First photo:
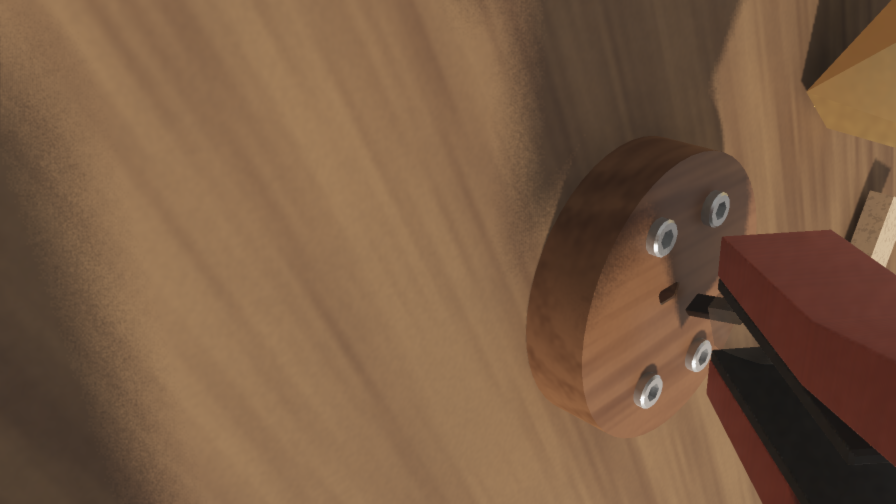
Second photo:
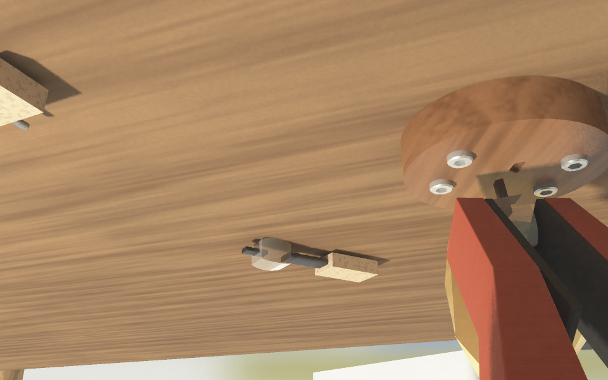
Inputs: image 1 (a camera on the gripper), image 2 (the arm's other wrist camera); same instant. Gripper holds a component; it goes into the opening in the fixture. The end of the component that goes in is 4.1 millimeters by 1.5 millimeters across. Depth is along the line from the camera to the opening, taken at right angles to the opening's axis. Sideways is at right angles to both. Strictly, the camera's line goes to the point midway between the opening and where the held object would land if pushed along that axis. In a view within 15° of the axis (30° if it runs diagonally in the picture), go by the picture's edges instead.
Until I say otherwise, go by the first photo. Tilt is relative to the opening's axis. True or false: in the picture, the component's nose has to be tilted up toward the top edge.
True
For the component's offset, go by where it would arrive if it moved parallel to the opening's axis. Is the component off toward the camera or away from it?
away
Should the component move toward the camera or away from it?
toward
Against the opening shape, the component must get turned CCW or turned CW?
CW
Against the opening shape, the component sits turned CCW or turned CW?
CCW
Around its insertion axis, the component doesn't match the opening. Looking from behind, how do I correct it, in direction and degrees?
Clockwise by 13.1°
